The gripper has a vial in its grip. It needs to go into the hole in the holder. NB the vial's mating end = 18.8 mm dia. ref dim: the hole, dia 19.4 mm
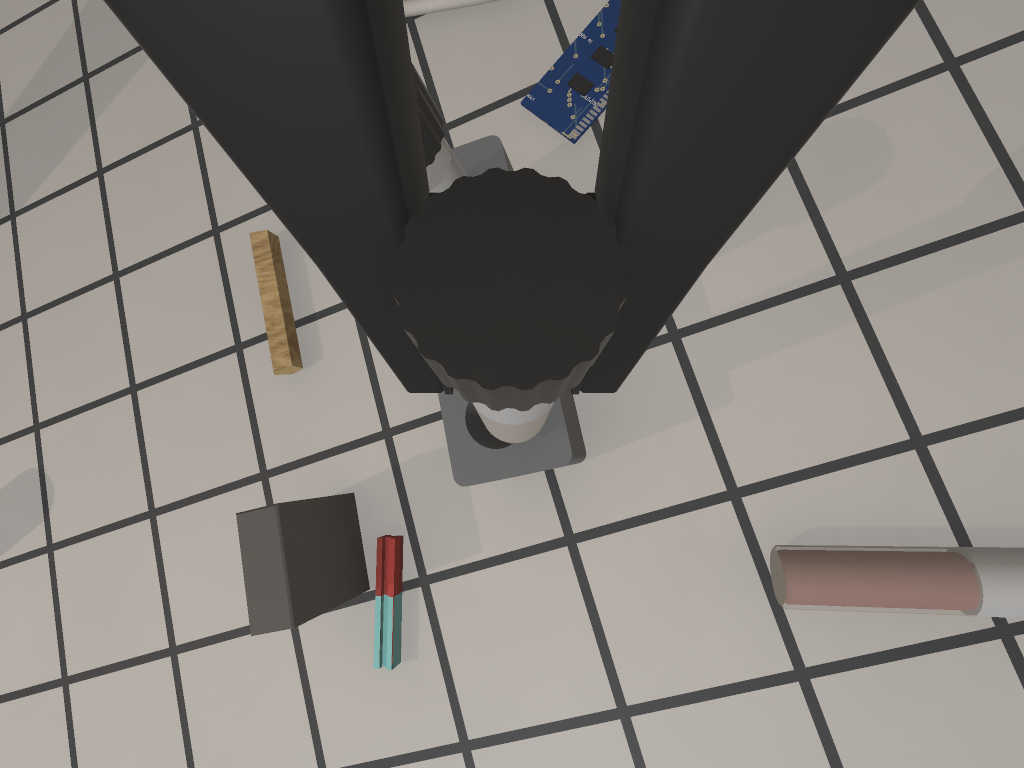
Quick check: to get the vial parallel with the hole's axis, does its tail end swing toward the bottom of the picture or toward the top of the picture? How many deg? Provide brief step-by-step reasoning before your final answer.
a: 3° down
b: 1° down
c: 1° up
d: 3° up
Tip at (514, 410)
50 mm back along its center line: (513, 375)
If it were straight, that would be at (456, 390)
The difference has a component of 13.7 px toward the top of the picture
At about 5.1 px/mm, that's 13.7 / 5.1 = 2.7 mm
Its tail end leans asin(2.7 / 50) = 3° that way, so its tip points toward the bottom of the picture
Answer: a
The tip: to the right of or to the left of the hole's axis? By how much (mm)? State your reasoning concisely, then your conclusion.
Tip at (514, 410), hole at (496, 416)
Gap along the axis ≈ 3.7 mm
Pushed straight in, it lands at (517, 411)
Its miss has a component of 20.9 px to the right
Scale that way ≈ 3.28 px/mm
Offset = 20.9 / 3.28 = 6.4 mm
Answer: Right, 6.4 mm
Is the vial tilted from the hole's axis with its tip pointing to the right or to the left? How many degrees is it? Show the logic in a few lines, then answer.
Tip at (514, 410)
50 mm back along its center line: (513, 375)
If it were straight, that would be at (456, 390)
The difference has a component of 54.5 px to the right
At about 4.96 px/mm, that's 54.5 / 4.96 = 11.0 mm
Its tail end leans asin(11.0 / 50) = 13° that way, so its tip points to the left
Answer: Left, 13°
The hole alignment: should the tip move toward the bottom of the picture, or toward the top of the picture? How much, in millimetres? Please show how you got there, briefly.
Tip at (514, 410), hole at (496, 416)
Gap along the axis ≈ 3.7 mm
Pushed straight in, it lands at (517, 411)
Its miss has a component of 4.2 px toward the top of the picture
Scale that way ≈ 3.37 px/mm
Offset = 4.2 / 3.37 = 1.2 mm
Answer: Down, 1.2 mm
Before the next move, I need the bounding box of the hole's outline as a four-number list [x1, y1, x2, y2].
[465, 384, 527, 448]
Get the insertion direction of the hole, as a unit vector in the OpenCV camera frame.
[0.23, 0.13, 0.96]
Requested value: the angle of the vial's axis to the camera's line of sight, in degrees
8°
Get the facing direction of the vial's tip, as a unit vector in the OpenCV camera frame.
[0.01, 0.19, 0.98]
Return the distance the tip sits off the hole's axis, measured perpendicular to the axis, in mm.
6.5 mm
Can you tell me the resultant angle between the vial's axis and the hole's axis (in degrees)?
13°
